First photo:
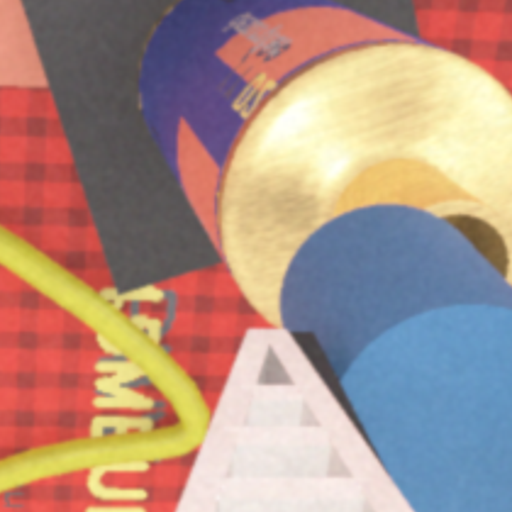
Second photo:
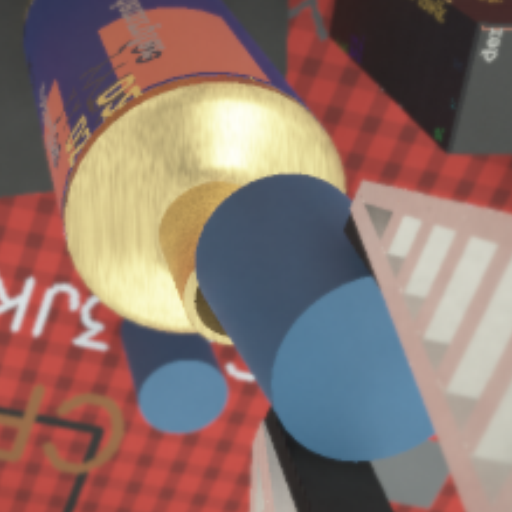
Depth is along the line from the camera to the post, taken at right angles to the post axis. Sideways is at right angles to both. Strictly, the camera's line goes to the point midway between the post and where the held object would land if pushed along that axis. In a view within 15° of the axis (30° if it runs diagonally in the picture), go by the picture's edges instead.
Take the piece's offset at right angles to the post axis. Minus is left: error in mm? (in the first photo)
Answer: -10 mm
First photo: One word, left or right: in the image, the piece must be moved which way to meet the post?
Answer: right
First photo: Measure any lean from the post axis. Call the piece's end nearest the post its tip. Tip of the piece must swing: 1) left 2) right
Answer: 1
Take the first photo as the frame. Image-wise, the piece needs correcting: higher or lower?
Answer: Higher
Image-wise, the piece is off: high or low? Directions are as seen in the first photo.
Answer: Low
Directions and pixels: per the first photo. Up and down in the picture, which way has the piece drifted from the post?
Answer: Down
